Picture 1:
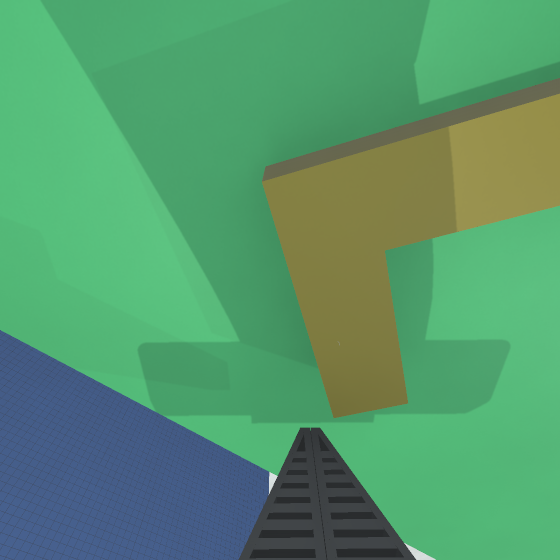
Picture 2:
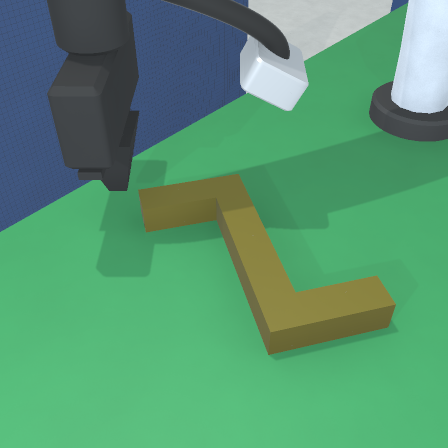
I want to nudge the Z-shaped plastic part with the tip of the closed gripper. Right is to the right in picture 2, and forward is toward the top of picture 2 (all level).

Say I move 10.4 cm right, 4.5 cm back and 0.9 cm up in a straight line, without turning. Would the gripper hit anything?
Yes
